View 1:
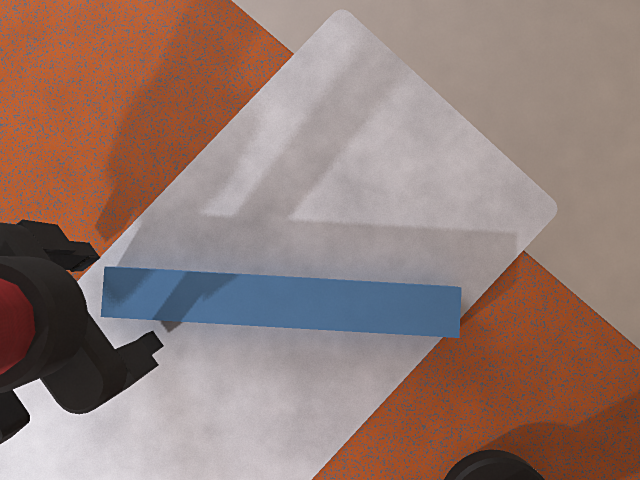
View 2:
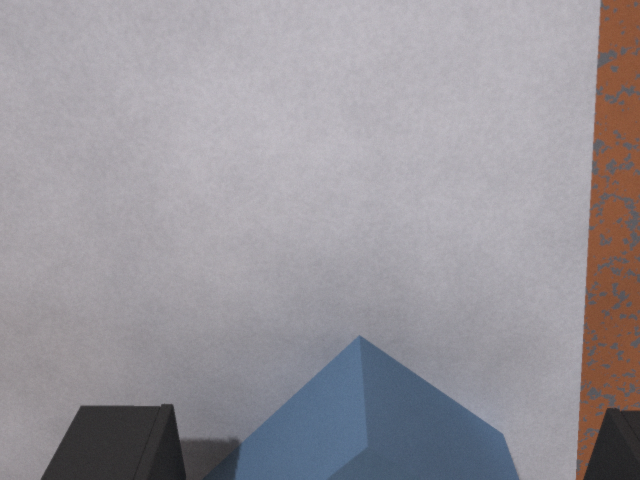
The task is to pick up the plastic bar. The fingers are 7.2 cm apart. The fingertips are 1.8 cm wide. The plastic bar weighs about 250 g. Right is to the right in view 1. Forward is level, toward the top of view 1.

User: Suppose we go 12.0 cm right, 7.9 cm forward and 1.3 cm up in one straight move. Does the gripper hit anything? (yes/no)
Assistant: yes
